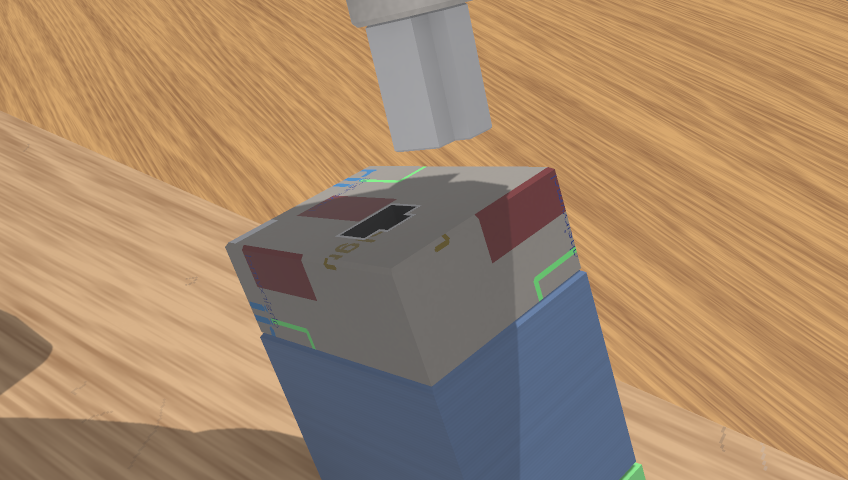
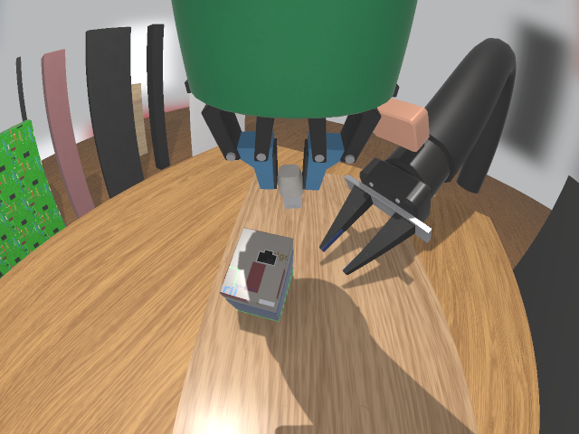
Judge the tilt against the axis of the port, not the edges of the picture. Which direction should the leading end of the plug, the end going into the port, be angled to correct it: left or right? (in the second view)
left
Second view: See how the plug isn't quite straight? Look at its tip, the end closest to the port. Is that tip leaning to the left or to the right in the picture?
Right
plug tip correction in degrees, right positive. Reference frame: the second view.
-6
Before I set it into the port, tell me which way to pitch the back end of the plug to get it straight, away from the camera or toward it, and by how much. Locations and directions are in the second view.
Toward the camera by 2°
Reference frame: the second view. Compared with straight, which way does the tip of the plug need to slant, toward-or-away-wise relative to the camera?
Away from the camera
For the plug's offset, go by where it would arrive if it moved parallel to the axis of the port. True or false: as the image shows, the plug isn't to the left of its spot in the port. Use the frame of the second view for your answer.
True
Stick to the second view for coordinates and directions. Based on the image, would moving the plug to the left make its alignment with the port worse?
No
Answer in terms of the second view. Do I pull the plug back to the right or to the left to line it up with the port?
left
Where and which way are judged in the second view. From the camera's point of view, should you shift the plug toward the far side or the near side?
The near side
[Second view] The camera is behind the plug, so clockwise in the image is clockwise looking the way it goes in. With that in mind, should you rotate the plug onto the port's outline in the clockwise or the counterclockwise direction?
Rotate it in the clockwise direction.
